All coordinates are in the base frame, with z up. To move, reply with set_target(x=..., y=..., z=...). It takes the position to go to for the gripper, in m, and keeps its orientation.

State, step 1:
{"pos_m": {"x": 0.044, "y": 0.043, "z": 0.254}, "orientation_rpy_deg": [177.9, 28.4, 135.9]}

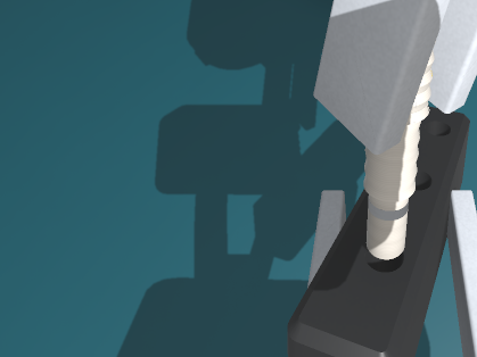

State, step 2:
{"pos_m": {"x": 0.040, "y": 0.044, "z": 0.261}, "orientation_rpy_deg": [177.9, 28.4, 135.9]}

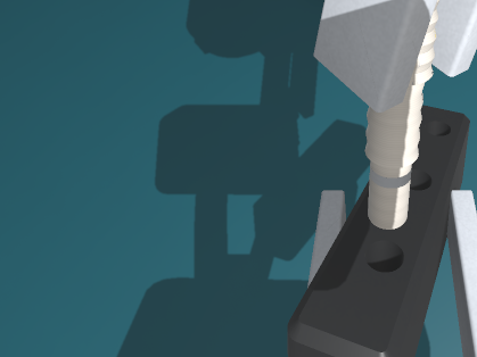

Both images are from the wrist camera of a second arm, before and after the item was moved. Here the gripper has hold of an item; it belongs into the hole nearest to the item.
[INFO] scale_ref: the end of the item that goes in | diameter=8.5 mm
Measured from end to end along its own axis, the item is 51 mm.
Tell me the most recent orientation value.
[177.9, 28.4, 135.9]
